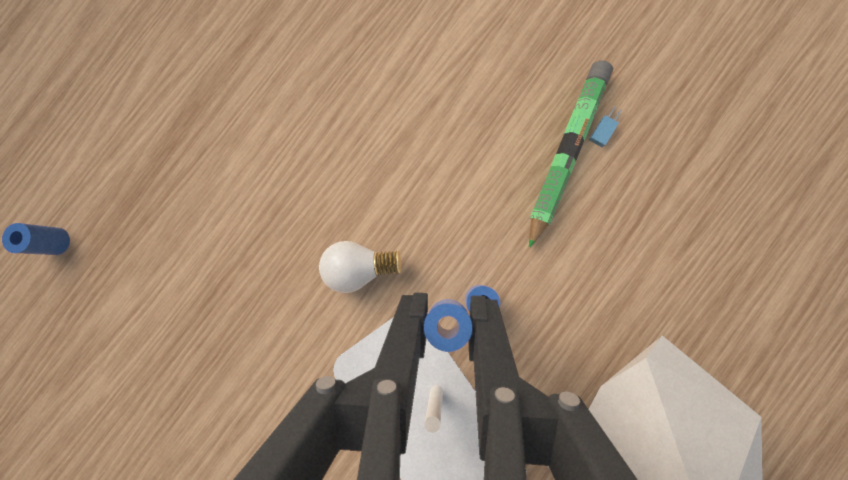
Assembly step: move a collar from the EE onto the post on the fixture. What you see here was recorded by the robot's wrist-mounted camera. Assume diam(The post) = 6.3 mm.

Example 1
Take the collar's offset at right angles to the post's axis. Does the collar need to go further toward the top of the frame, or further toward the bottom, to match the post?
Further toward the bottom

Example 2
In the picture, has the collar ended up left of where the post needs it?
No

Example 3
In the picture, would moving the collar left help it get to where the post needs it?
Yes

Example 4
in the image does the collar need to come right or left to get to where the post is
left
